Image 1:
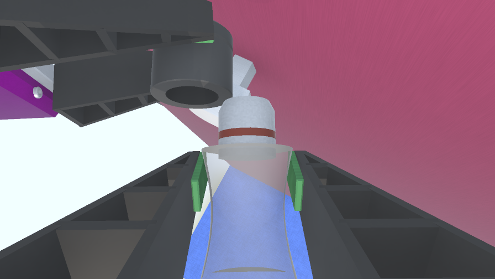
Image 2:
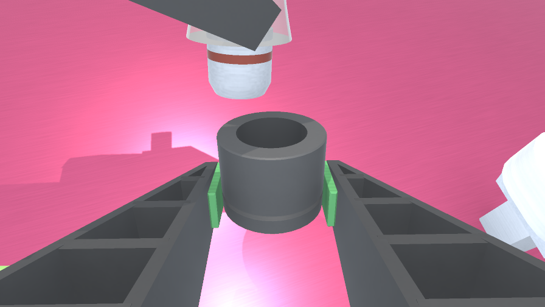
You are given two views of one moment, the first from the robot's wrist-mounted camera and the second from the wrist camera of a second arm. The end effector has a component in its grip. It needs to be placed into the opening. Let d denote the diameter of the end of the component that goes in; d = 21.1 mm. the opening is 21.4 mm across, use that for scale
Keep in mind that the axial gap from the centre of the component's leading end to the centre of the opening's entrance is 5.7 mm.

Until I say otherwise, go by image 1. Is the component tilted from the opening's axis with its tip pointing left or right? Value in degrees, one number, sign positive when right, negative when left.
-1
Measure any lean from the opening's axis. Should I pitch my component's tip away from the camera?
Yes.
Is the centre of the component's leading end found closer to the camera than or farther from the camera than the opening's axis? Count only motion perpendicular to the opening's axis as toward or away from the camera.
closer
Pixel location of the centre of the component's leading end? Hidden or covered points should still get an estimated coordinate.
(246, 102)
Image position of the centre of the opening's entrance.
(192, 96)
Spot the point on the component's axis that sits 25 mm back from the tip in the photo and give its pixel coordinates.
(247, 169)
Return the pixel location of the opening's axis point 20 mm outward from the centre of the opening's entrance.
(190, 144)
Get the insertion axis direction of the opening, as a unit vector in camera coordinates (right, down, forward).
[-0.01, -0.98, 0.22]
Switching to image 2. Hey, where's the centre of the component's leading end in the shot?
(240, 91)
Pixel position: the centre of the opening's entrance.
(271, 131)
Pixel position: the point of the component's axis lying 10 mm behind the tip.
(240, 61)
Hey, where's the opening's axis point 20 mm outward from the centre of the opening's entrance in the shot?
(270, 64)
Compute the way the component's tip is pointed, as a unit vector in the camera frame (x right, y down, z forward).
[-0.04, 0.88, 0.47]
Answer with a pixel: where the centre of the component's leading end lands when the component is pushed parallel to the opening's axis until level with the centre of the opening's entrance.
(241, 106)
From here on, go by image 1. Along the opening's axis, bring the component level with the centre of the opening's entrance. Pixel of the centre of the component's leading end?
(246, 88)
